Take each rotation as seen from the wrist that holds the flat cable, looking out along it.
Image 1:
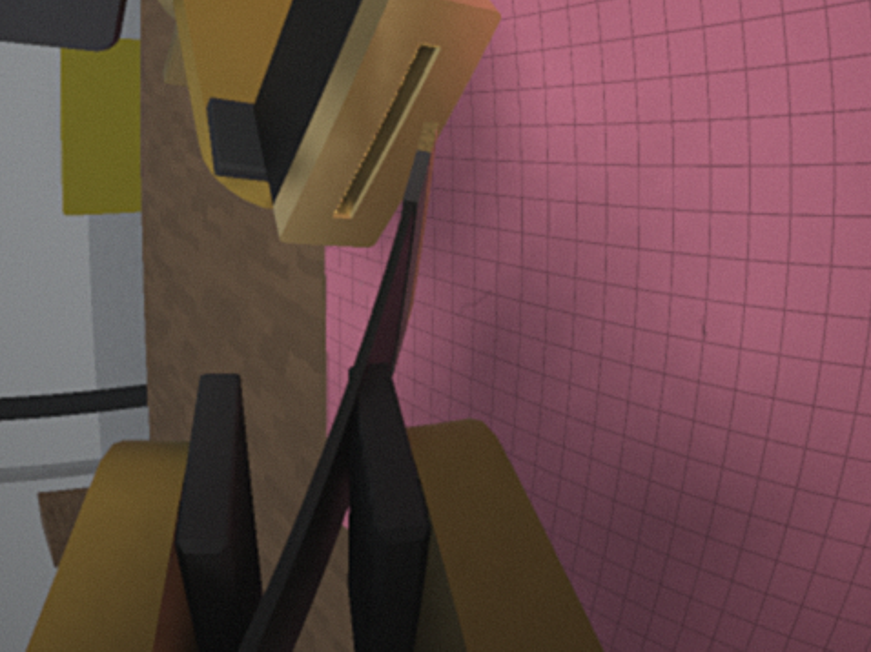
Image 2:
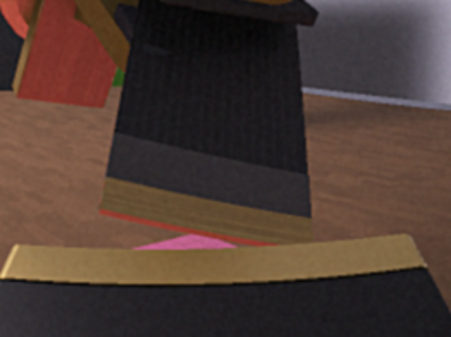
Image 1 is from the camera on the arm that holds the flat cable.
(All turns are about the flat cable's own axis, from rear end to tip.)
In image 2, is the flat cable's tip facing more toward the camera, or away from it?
toward
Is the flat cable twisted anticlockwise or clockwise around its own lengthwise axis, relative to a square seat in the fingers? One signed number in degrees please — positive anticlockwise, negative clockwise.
-2
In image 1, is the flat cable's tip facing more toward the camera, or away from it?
away
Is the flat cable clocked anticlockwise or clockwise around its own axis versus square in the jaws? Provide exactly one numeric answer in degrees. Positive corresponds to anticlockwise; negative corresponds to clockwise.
-2
